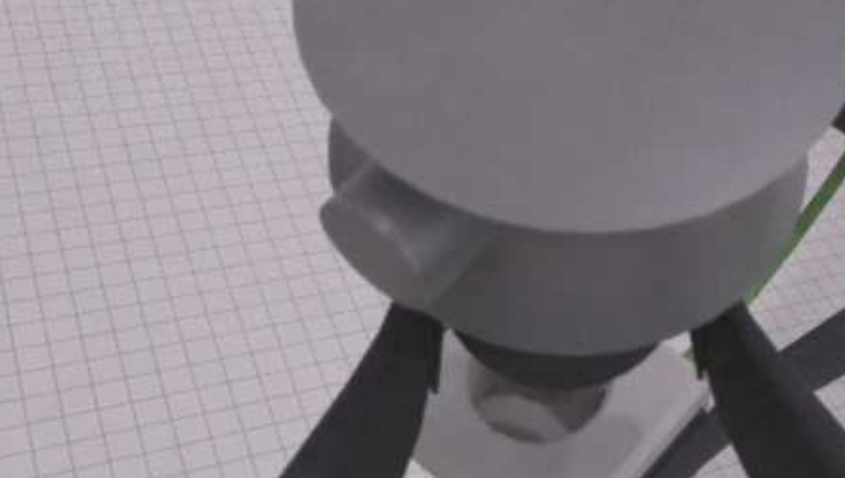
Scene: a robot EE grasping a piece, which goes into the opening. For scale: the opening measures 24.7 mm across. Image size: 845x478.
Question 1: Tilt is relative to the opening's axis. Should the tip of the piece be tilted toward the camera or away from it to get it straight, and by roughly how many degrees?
Toward the camera, 3°

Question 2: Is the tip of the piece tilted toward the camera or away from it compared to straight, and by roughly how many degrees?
Away from the camera, 3°

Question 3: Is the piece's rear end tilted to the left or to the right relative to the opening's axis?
right

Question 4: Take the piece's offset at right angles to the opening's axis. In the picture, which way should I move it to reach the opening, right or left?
left

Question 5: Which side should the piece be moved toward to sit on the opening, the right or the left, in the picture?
left

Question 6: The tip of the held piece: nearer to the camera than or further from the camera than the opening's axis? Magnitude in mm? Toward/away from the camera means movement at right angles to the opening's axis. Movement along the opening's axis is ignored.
0.2 mm nearer
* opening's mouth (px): (537, 372)
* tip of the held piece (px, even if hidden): (555, 338)
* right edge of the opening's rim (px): (608, 368)
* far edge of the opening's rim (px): (535, 309)
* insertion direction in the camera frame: [-0.02, 0.56, 0.83]
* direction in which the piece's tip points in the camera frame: [-0.07, 0.52, 0.85]
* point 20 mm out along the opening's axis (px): (534, 315)
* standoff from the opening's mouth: 12.3 mm
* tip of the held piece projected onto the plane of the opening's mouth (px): (556, 372)
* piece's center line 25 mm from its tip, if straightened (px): (553, 258)
